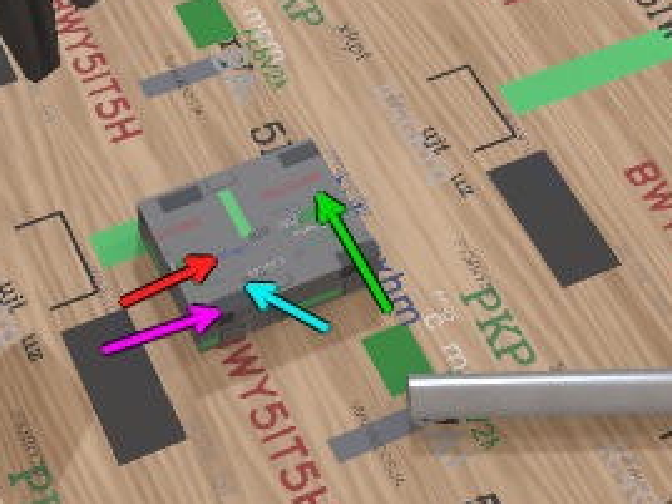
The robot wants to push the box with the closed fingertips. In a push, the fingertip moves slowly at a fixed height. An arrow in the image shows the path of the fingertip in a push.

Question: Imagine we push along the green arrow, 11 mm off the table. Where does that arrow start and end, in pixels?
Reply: From (387, 309) to (321, 197)

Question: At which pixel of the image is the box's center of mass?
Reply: (257, 242)

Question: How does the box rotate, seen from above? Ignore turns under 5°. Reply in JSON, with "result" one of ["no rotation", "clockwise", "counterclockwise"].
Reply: {"result": "counterclockwise"}
